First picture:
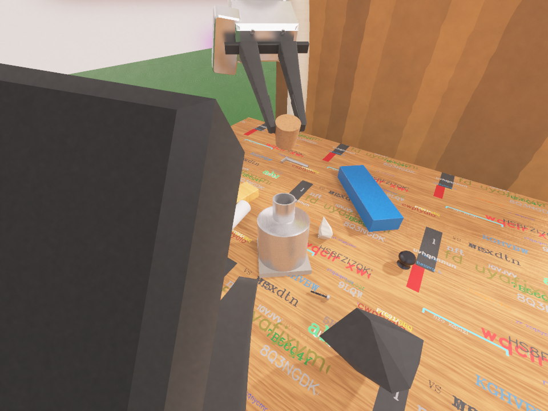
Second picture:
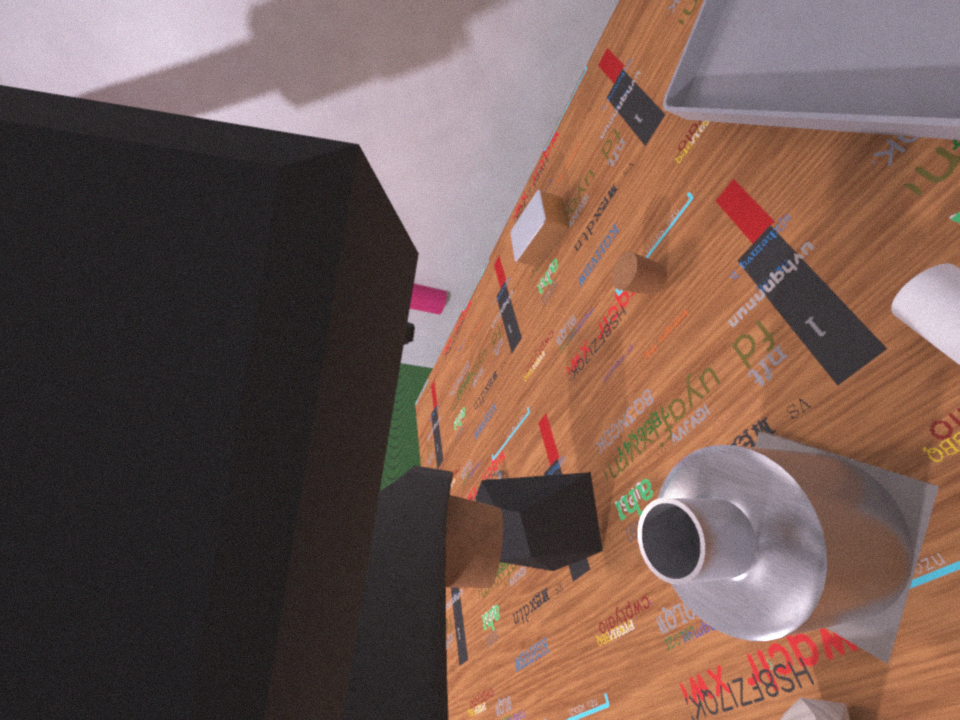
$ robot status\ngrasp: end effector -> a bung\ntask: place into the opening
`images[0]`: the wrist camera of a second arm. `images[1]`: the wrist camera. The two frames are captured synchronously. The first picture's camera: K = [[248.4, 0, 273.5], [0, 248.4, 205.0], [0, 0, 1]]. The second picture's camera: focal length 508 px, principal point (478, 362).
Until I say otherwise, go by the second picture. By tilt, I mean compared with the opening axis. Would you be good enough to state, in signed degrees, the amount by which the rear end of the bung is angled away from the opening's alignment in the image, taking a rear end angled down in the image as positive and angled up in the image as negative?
-10°
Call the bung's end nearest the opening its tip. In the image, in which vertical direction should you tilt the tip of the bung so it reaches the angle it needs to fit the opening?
Up
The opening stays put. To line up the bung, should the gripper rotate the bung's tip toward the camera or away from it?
Rotate the tip 21° away from the camera.
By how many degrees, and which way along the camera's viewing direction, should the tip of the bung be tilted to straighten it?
21° away from the camera
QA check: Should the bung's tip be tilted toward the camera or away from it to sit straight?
The tip should be tilted 21° away from the camera.
